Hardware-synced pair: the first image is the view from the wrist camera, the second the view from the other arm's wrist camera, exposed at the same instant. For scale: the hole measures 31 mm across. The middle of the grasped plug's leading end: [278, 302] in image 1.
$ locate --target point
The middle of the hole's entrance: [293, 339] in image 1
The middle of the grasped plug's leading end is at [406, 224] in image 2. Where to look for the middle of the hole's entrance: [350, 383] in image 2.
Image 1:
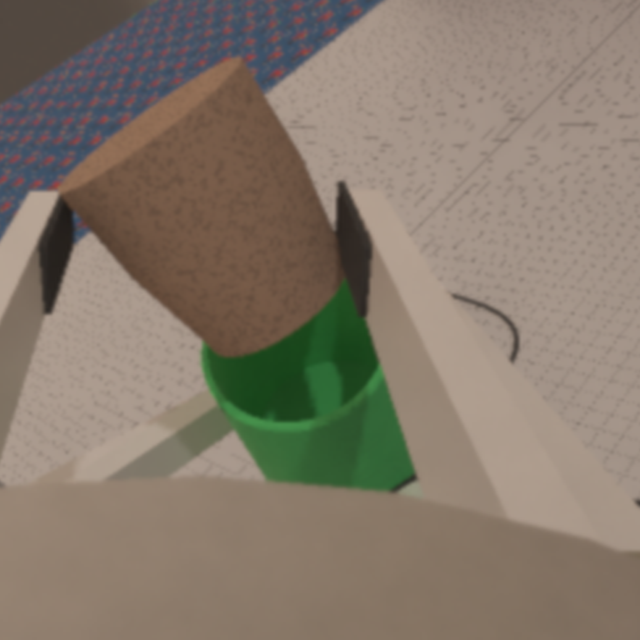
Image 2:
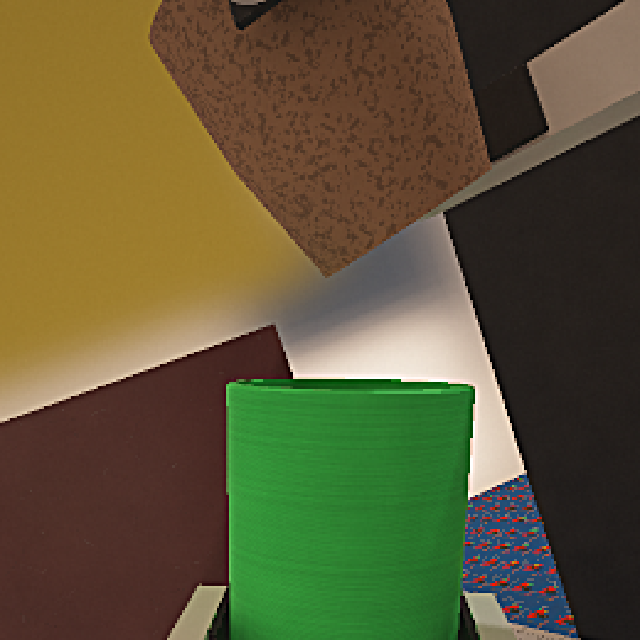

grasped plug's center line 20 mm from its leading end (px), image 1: [201, 198]
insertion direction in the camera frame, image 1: [0.37, 0.64, 0.68]
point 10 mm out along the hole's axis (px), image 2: [352, 306]
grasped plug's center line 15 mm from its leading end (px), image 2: [346, 112]
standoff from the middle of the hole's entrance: 20.0 mm
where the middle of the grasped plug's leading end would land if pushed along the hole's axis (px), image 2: [399, 384]
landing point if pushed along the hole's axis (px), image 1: [309, 369]

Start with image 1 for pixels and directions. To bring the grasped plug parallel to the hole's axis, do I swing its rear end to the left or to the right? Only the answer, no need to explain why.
right

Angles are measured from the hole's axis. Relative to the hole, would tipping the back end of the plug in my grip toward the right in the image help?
Yes

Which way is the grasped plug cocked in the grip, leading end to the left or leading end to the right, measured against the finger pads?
right

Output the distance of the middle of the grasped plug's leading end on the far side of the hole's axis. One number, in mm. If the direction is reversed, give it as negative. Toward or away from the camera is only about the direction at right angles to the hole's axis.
-6.7

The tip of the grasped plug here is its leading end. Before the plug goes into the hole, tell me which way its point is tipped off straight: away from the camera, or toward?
Toward

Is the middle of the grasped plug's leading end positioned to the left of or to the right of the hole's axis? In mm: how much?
right, 0.3 mm

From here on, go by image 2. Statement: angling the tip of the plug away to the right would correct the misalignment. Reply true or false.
false

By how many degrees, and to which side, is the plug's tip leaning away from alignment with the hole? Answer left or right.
32.2 degrees, right
